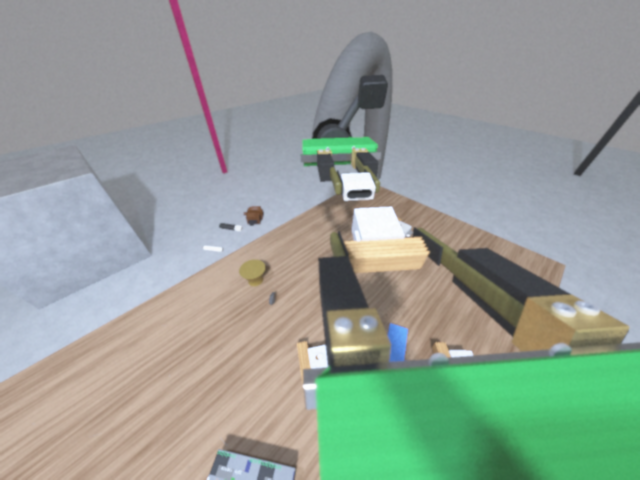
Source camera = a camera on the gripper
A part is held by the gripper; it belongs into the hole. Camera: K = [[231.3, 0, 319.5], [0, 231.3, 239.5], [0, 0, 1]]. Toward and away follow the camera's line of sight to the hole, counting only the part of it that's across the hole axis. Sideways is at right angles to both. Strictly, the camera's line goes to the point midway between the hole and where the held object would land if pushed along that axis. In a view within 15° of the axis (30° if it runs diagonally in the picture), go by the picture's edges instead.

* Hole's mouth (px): [359, 194]
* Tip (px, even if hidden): [368, 212]
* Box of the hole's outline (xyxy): [346, 189, 372, 198]
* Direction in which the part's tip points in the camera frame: [-0.07, -0.73, 0.68]
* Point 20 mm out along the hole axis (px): [364, 207]
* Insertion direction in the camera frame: [-0.07, -0.73, 0.68]
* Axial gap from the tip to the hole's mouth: 26.9 mm
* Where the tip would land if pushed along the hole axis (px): [362, 193]
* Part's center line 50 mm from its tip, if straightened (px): [384, 259]
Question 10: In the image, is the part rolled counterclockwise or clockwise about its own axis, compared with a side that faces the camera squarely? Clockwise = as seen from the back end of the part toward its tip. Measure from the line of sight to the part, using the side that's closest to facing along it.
Clockwise
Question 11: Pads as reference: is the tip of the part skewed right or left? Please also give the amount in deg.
0°
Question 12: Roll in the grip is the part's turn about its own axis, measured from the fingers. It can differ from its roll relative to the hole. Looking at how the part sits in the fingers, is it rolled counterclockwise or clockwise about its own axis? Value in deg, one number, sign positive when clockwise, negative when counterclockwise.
0
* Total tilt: 0°
